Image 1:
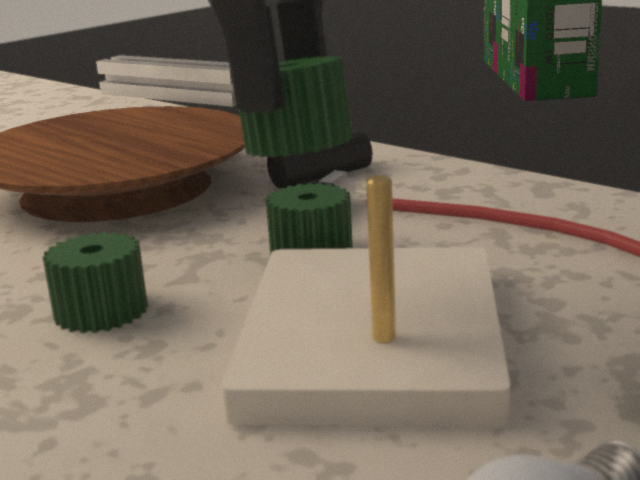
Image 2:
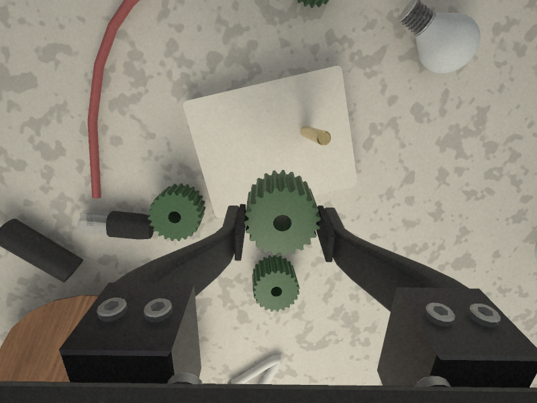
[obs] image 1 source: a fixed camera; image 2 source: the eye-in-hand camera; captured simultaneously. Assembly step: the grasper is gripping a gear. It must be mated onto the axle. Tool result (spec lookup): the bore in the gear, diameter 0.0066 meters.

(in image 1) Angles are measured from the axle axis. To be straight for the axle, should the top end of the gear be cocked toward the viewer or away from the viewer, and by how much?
Toward the viewer, 5°

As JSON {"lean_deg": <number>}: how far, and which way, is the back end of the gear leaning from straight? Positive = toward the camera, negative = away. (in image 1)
{"lean_deg": -5}

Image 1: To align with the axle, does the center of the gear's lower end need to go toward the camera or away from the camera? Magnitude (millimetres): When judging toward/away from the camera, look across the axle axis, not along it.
Toward, 25 mm

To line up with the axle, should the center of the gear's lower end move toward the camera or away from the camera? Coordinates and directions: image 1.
Toward
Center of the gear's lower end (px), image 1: [299, 144]
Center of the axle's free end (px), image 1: [378, 178]
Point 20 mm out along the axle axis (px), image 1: [376, 92]
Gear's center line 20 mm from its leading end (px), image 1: [287, 66]
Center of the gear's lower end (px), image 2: [280, 201]
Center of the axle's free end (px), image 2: [324, 138]
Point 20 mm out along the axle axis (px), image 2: [338, 143]
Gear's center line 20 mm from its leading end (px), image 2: [282, 223]
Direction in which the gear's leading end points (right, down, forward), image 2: [-0.01, -0.39, 0.92]
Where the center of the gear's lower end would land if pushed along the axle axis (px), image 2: [279, 199]
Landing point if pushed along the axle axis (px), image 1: [299, 151]
